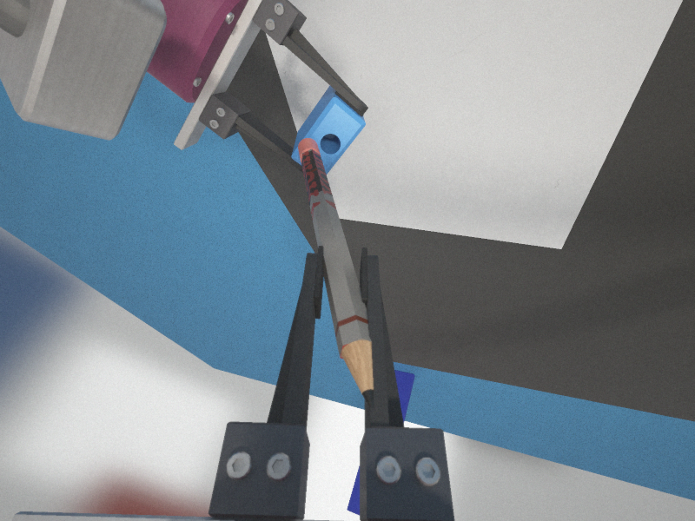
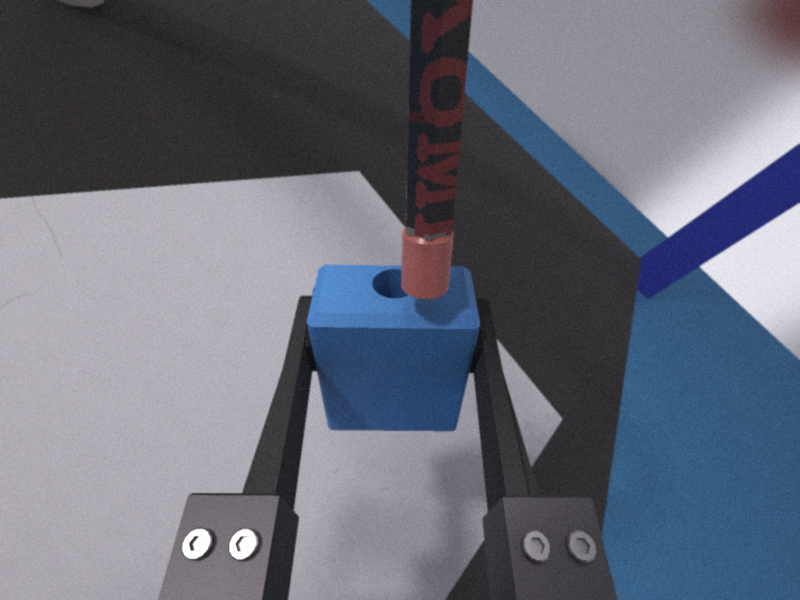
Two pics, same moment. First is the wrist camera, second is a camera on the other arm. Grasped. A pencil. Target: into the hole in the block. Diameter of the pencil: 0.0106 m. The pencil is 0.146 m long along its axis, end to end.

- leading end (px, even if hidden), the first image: (307, 146)
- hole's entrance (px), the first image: (330, 144)
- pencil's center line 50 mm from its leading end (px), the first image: (319, 194)
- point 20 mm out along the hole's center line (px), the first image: (330, 156)
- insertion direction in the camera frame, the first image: [-0.04, -0.57, 0.82]
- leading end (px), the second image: (424, 289)
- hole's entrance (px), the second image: (394, 283)
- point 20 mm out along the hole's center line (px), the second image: (395, 215)
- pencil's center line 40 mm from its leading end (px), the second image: (435, 90)
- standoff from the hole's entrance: 7.2 mm
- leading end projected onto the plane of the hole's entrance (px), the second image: (422, 311)
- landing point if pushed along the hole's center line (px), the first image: (308, 142)
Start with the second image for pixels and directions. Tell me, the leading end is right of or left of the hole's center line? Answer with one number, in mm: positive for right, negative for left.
7.3
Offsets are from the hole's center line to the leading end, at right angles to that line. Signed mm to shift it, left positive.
7.3 mm
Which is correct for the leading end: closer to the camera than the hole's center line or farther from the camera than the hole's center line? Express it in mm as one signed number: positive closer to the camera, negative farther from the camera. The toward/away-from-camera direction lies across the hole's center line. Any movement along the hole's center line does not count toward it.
9.7
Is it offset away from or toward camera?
Toward
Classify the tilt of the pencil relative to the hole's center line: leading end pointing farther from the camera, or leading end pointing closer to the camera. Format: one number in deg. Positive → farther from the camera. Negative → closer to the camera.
-10
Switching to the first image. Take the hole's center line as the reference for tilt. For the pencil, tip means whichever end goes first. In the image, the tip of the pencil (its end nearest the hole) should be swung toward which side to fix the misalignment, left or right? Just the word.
right
